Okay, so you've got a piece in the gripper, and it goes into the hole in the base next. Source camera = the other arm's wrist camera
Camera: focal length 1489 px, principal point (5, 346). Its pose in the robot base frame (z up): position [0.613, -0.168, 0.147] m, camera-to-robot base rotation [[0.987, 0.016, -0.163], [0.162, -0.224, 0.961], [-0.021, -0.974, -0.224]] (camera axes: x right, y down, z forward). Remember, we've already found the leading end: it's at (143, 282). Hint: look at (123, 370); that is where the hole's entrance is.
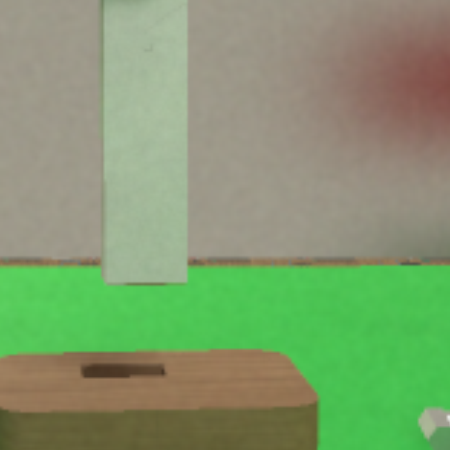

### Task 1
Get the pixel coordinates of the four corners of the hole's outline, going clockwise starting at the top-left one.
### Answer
(81, 364), (162, 363), (167, 375), (84, 377)
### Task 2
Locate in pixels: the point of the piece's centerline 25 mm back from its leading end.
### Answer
(143, 164)
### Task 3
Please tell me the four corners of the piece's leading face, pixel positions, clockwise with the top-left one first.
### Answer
(104, 279), (178, 277), (184, 284), (107, 286)
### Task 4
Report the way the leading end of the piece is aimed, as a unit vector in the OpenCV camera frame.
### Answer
[0.02, 0.98, 0.19]
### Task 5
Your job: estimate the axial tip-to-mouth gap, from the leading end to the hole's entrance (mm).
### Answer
23.3 mm
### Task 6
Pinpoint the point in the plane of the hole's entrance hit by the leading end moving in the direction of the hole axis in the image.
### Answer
(143, 387)
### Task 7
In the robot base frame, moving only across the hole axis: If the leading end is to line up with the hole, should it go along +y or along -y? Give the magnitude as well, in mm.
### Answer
Can't tell exactly from this view: somewhere between 11.0 mm +y and 22.0 mm +y. A closer look or another angle would help.
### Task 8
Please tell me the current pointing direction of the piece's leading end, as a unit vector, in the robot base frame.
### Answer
[0.00, -0.03, -1.00]
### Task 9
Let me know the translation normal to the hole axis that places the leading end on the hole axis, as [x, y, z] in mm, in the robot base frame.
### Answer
[-5.6, 14.9, 0.0]
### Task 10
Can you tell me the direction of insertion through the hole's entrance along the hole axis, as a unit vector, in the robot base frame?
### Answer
[0.00, 0.00, -1.00]
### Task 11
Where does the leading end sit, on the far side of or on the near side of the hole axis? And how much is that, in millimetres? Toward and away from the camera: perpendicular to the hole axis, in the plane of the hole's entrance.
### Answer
Unclear from this view: somewhere between 19.0 mm to the near side and 7.0 mm to the near side. I'd look again from closer, or from another side.
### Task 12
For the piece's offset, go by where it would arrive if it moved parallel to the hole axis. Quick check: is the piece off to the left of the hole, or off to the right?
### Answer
It's off to the right.
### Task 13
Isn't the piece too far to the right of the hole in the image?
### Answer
Yes
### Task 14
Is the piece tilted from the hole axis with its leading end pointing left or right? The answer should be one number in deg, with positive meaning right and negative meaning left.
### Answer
0
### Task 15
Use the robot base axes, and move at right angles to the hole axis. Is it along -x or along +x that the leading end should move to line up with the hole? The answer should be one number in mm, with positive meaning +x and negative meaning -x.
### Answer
-5.6
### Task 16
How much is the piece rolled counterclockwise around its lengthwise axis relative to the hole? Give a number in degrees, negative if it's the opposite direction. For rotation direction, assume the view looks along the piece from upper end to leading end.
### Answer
1
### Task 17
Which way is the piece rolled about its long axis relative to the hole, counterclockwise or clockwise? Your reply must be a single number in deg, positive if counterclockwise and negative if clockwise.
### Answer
1
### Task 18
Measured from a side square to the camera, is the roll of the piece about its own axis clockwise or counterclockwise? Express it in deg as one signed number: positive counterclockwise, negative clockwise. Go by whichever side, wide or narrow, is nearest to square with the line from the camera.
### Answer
6
